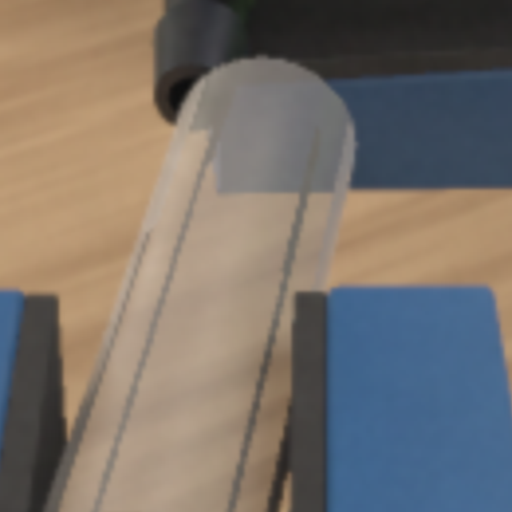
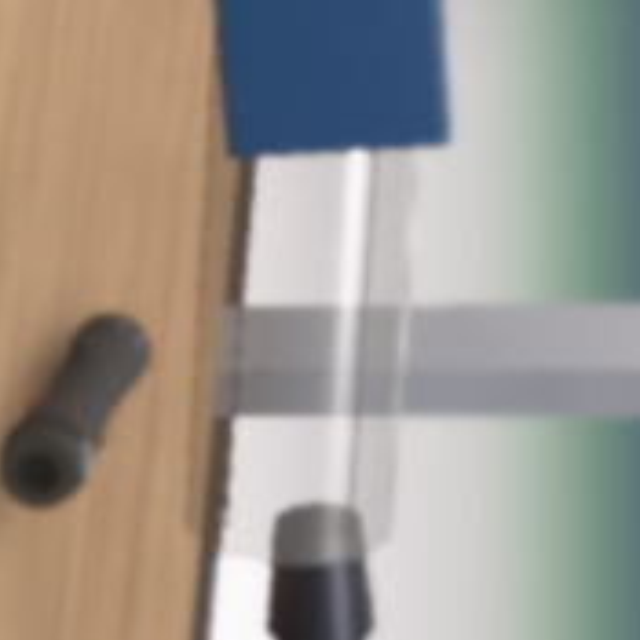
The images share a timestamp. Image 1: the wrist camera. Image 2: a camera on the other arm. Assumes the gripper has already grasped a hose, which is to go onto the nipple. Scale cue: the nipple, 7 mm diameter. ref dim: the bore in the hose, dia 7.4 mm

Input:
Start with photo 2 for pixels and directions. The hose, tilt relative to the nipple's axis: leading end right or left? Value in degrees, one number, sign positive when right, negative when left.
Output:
-5
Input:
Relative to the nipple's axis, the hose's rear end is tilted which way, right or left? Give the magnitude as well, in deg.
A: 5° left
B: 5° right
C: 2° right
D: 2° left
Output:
B
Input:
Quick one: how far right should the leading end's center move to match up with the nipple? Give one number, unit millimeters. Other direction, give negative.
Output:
2
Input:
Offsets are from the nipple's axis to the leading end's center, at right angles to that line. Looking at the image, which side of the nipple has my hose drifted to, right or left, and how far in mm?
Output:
Left, 2 mm
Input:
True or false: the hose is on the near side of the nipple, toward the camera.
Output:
True
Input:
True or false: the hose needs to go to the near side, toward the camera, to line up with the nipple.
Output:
False
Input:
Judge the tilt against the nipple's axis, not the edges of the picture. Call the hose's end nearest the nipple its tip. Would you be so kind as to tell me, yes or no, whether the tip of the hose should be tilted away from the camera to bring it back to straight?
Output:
Yes
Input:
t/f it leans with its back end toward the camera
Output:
false
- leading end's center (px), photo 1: x=266, y=136
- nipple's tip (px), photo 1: x=193, y=97
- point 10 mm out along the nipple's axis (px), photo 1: x=179, y=185
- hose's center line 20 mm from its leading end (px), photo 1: x=221, y=301
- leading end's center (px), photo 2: x=288, y=526
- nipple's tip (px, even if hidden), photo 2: x=317, y=521
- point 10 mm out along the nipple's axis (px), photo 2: x=312, y=369
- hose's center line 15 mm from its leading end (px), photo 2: x=304, y=282
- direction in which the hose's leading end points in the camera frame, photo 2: [-0.07, 0.98, 0.18]
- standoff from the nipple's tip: 2 mm
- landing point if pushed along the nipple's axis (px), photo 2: x=289, y=562
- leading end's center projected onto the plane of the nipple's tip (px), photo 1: x=268, y=117
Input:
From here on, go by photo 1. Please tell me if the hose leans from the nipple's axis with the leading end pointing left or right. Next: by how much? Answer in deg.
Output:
5° right
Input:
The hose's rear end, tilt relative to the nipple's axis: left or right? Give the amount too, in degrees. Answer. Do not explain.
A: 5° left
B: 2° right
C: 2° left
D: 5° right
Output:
A
